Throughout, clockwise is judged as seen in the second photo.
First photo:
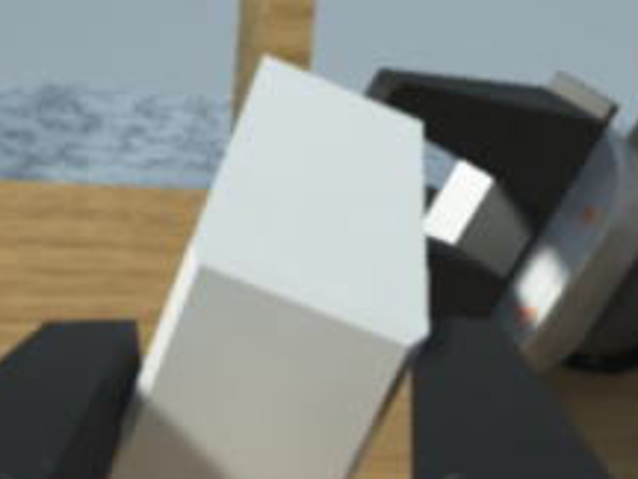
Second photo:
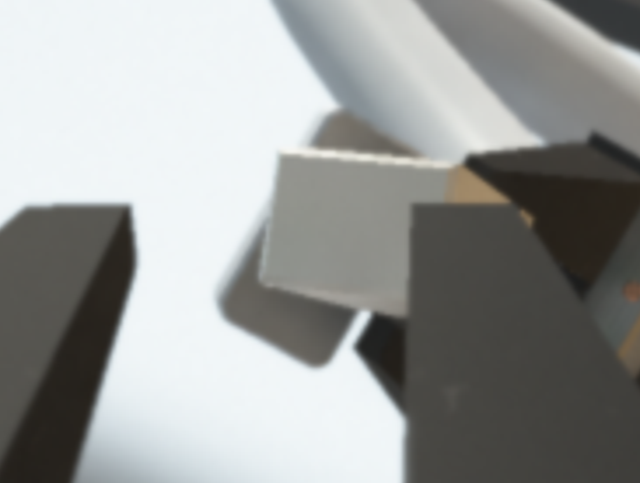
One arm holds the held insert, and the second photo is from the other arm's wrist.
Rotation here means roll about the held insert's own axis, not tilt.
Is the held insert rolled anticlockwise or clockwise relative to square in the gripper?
anticlockwise
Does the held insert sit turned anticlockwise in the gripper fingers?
yes
